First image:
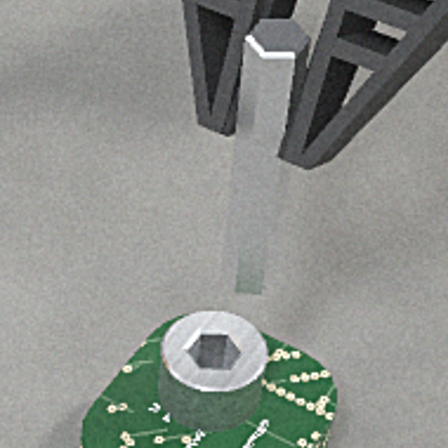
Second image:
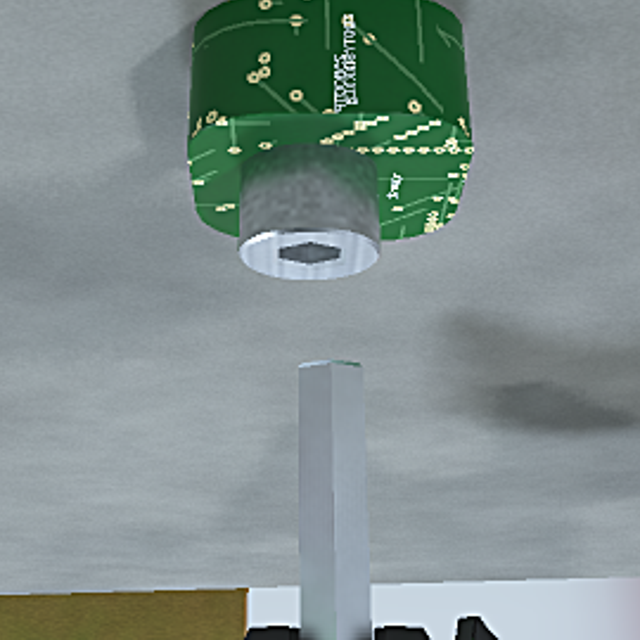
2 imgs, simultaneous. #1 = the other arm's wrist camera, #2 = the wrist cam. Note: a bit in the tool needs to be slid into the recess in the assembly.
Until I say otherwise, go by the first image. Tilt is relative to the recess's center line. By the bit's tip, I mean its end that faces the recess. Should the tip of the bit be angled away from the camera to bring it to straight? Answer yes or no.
no
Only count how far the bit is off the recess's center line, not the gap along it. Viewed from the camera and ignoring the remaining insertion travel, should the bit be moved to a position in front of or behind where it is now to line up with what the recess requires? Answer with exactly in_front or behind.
in_front
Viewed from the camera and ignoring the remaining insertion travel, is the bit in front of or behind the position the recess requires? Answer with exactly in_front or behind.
behind
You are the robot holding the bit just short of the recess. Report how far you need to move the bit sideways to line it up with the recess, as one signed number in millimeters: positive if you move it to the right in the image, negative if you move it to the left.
-3 mm
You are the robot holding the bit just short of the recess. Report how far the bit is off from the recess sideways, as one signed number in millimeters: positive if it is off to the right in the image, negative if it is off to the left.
+3 mm
